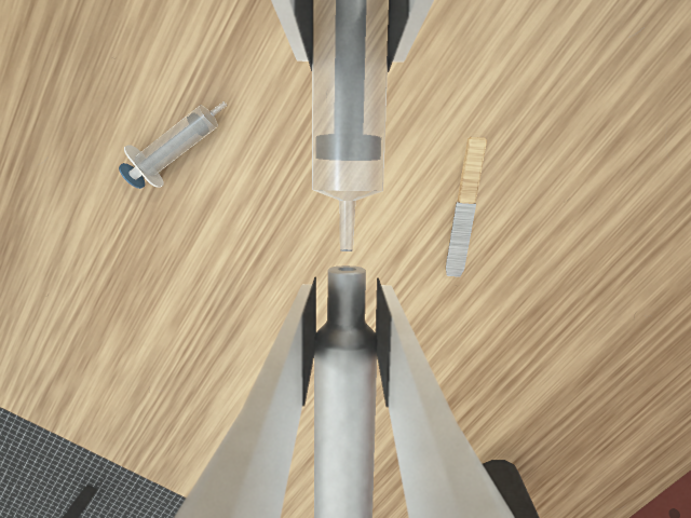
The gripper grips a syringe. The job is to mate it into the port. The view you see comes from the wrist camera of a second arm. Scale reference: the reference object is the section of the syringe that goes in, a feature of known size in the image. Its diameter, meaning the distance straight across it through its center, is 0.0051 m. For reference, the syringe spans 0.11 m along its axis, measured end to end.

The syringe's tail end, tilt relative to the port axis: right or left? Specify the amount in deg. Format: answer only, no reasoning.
0 deg
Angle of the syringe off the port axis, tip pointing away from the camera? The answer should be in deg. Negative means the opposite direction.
0
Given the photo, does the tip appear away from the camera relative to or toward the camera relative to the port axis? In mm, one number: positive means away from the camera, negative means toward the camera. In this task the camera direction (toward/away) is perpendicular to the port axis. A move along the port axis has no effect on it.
-0.2
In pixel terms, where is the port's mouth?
(346, 269)
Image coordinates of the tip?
(346, 250)
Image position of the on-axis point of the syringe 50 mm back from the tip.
(349, 78)
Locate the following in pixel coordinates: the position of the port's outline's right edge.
(356, 269)
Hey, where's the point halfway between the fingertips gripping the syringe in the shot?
(350, 28)
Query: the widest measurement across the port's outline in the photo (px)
19 px
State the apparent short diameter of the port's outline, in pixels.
4 px
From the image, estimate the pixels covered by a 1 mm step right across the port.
3.2
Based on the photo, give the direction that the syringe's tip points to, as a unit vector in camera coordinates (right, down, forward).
[-0.02, 0.98, 0.18]
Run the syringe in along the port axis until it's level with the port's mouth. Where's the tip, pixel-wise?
(346, 269)
